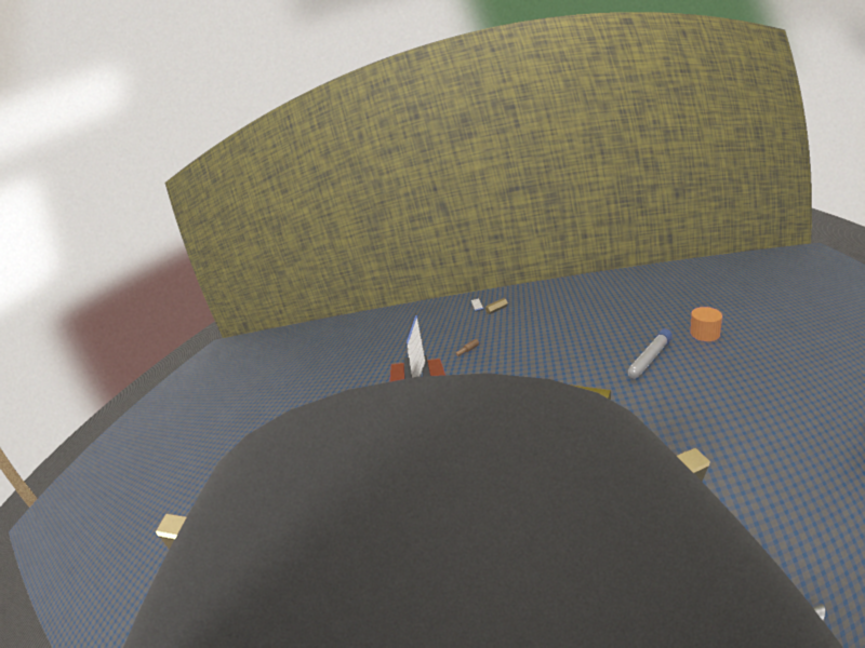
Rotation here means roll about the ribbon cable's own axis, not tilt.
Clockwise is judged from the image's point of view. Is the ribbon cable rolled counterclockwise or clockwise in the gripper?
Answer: Clockwise
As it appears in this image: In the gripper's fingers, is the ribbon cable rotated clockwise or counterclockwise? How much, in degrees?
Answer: 23.9° clockwise
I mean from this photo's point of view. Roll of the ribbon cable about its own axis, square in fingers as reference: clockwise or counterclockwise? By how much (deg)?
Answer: 23.9° clockwise
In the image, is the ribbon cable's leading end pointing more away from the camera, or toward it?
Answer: Away
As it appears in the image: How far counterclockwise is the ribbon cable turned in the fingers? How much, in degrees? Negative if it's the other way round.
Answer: -23.9
